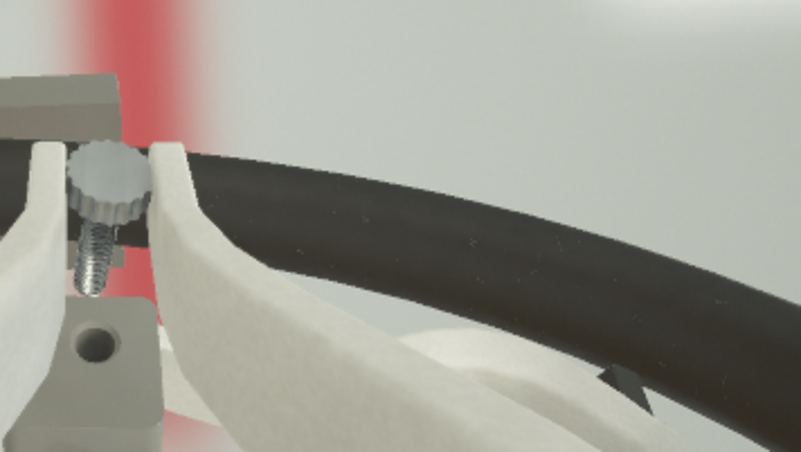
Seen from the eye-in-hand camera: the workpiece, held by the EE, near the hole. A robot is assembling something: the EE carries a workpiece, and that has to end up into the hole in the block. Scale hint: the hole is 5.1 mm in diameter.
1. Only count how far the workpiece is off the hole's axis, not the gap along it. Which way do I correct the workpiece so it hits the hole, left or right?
right
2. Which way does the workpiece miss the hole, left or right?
left
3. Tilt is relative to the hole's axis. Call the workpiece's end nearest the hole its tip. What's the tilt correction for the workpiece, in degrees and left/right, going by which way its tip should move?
7° right
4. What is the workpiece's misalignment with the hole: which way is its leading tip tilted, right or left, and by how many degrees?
Left, 7 degrees
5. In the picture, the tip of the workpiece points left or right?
left
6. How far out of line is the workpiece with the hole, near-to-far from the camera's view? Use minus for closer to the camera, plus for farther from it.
-1 mm
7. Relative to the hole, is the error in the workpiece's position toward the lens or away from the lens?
Toward the lens
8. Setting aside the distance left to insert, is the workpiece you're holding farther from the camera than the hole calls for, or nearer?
Nearer
